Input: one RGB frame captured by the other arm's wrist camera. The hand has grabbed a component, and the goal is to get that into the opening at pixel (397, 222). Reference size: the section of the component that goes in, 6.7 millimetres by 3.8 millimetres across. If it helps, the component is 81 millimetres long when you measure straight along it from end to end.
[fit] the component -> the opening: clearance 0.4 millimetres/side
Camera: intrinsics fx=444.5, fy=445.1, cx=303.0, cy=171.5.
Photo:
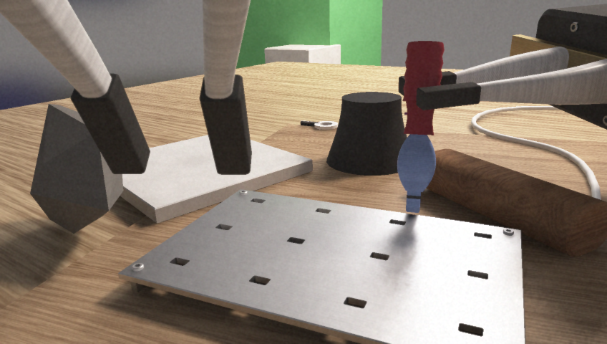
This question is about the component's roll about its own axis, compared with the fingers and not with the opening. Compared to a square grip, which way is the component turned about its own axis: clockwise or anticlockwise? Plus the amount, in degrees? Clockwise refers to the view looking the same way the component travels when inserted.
Can't tell exactly from this view: somewhere between 49.0° clockwise and 15.0° clockwise. I'd look again from closer, or from another side.
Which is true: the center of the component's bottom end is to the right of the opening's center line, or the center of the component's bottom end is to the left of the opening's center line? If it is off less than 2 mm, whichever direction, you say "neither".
right
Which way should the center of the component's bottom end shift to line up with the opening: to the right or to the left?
left
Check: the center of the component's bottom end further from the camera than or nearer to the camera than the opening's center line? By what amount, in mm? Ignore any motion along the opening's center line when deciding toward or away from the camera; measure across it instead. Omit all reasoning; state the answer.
further, 10.5 mm
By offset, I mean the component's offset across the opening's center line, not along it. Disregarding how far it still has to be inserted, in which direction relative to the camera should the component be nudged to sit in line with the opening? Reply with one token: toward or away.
toward
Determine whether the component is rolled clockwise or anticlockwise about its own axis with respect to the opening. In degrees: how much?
Unclear from this view: somewhere between 7.0° clockwise and 27.0° anticlockwise. I'd look again from closer, or from another side.
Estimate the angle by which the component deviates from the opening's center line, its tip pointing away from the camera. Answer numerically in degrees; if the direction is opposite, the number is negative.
-13.9
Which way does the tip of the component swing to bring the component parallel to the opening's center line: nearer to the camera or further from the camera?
further
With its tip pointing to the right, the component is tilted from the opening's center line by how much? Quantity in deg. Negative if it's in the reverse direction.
-1.4
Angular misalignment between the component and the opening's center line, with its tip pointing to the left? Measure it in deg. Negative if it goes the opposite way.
1.4
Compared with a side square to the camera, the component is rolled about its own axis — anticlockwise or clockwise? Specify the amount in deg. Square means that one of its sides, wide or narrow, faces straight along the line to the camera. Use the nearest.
Hard to tell from this view: somewhere between 23.0° clockwise and 11.0° anticlockwise. I'd look again from closer, or from another side.
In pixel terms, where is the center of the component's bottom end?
[412, 211]
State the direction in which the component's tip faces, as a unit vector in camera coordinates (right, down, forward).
[-0.05, 0.99, 0.12]
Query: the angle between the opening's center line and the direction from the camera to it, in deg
63.8°
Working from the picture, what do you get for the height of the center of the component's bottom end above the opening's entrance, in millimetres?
1.2 mm
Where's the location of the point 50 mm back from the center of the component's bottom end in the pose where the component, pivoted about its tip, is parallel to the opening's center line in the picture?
[418, 112]
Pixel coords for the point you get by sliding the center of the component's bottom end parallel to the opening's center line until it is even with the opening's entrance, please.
[412, 213]
